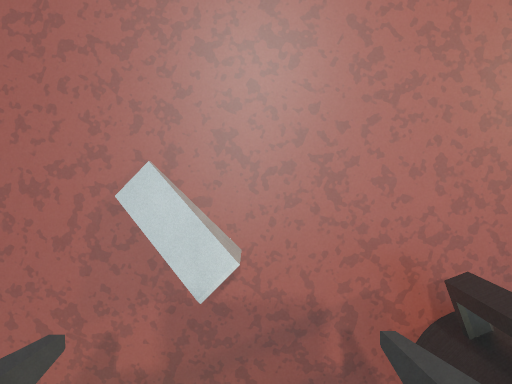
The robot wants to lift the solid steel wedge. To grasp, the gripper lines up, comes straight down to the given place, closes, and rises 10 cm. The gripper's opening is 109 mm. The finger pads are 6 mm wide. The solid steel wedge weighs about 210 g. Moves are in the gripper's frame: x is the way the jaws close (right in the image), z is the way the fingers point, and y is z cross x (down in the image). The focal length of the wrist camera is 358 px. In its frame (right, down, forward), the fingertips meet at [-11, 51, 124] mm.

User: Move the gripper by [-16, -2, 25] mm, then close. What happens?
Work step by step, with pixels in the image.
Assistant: Open fingertips: [56, 307] and [319, 305]
Their height above the table: 39 mm
Way in: clear.
Between the pads: nothing. They close 10 mm short of it.
Answer: The fingers miss it, and close on air.

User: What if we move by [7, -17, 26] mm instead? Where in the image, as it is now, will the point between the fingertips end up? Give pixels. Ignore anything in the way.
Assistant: [244, 271]
